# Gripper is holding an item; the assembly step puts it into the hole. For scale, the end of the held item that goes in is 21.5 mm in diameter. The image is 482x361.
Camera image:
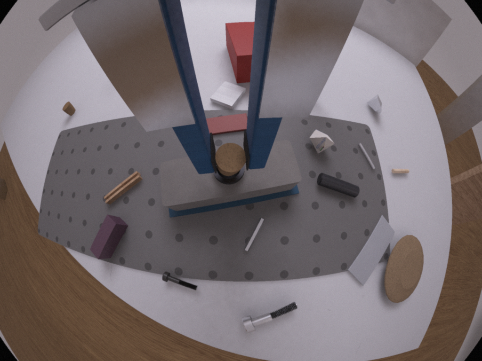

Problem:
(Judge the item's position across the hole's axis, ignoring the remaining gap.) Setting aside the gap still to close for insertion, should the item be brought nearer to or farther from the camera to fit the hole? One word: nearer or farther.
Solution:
farther
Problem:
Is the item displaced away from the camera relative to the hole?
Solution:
No
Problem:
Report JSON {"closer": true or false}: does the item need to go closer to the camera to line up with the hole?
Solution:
{"closer": false}
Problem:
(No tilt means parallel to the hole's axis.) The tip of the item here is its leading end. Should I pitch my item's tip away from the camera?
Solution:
No.
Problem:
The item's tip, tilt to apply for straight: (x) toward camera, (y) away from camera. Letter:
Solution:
x
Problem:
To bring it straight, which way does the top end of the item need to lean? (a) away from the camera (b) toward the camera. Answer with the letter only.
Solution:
a
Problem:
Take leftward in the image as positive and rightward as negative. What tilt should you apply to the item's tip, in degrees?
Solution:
-6°
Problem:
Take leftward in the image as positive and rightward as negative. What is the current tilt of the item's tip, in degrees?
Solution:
6°
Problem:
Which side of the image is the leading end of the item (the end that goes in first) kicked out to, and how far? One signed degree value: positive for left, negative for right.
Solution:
6°
